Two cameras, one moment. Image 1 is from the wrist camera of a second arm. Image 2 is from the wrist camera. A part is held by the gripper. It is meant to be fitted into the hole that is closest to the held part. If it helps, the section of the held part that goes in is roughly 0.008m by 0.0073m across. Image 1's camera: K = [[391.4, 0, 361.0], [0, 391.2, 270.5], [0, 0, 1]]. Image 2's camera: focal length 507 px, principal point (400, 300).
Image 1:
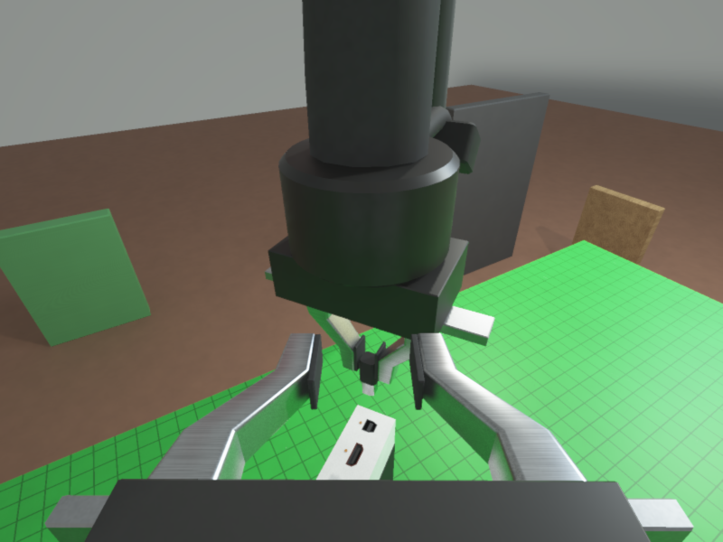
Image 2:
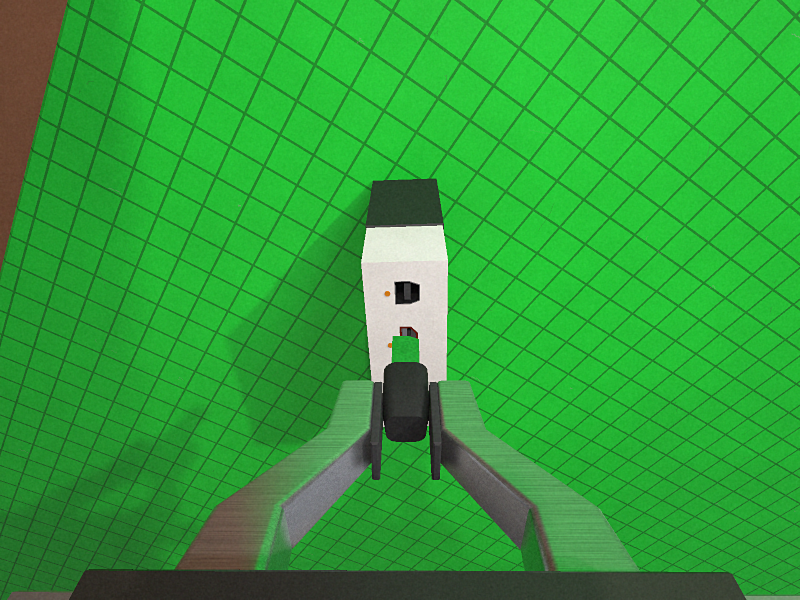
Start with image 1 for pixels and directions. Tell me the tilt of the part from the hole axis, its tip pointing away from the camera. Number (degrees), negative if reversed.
2
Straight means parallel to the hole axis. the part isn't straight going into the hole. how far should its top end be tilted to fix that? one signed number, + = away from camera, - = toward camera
+2°
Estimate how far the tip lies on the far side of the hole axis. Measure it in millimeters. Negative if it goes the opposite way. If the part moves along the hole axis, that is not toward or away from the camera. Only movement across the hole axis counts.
2.6
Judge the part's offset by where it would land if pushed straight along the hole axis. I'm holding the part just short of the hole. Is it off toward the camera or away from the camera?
It's off away from the camera.
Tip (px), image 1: (370, 390)
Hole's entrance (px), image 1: (369, 426)
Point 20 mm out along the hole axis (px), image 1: (369, 407)
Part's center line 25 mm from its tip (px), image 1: (369, 363)
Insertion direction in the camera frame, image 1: [0.02, 0.83, 0.56]
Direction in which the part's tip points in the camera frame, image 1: [0.04, 0.80, 0.59]
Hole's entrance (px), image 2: (407, 292)
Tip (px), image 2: (405, 346)
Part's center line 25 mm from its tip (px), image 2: (405, 413)
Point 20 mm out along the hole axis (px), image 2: (407, 326)
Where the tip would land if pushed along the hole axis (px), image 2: (405, 286)
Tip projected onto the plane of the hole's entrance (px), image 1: (370, 423)
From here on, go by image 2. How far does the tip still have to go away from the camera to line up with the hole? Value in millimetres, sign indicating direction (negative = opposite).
2.6
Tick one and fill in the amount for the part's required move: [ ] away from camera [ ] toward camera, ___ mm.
Away from camera, 2.6 mm
